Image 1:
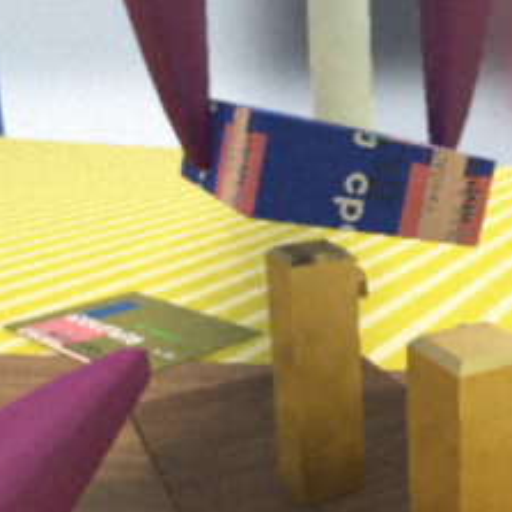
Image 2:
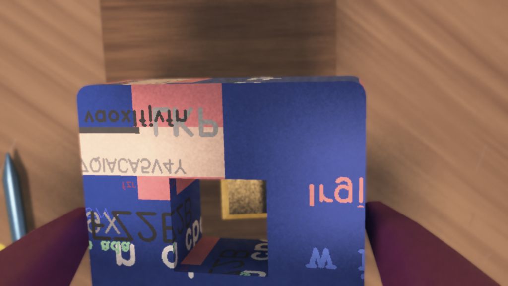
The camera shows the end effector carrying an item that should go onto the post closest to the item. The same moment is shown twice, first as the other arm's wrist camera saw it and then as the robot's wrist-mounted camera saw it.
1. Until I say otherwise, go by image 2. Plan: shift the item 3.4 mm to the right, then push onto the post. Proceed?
No. Tilt the item's rear end 14° to the right and 3° away from the viewer, pivoting on its leading end. Then make that move, and guide it straight on.
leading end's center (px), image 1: (323,209)
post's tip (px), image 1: (309,247)
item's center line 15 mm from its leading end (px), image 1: (336,139)
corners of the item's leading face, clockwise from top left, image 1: (176,174), (374,204), (482,248), (246,218)
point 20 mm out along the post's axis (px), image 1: (305,153)
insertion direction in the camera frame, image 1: [0.01, 0.97, 0.25]
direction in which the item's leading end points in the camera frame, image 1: [-0.21, 0.97, 0.14]
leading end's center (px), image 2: (240,199)
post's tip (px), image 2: (255,188)
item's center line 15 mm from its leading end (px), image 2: (222,222)
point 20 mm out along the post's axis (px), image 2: (261,217)
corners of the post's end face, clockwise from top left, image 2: (227,163), (281,161), (282,212), (229,214)
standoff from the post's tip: 7.8 mm
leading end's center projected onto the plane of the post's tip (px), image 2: (239,188)
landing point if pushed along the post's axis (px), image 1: (325,245)
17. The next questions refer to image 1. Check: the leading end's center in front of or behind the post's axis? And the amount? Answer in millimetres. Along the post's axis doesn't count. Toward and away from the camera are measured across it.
behind, 1.3 mm
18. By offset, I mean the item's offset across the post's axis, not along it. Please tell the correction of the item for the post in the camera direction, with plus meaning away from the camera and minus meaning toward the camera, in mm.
-1.3 mm
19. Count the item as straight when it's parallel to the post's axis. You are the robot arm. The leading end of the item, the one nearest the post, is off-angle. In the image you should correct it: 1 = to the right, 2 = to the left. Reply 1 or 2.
1
